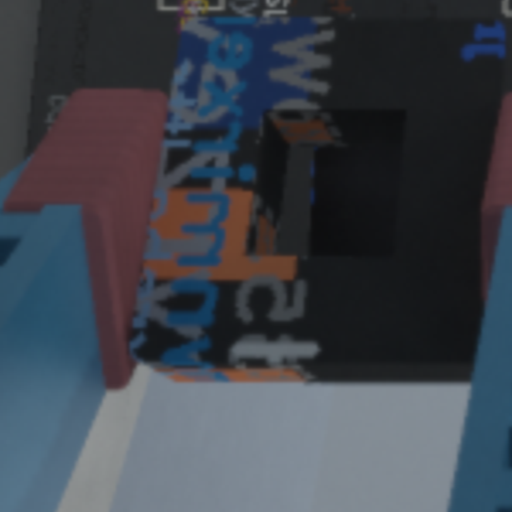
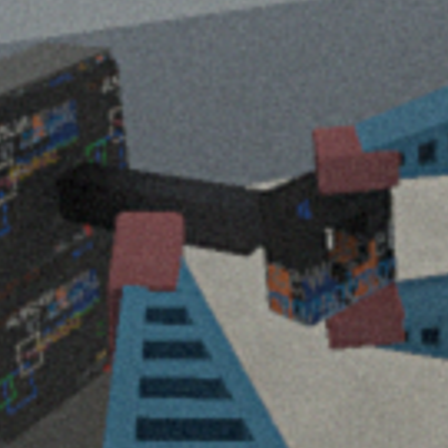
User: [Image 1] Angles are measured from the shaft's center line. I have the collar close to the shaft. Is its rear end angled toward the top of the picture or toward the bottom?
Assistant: Top
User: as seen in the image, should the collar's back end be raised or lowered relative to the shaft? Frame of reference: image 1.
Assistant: it should be lowered.
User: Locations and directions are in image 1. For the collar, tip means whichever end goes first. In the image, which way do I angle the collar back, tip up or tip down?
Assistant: Tip up
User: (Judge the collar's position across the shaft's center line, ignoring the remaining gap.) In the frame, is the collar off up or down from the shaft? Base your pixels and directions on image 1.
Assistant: up
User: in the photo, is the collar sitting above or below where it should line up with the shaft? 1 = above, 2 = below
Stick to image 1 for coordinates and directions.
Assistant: 1
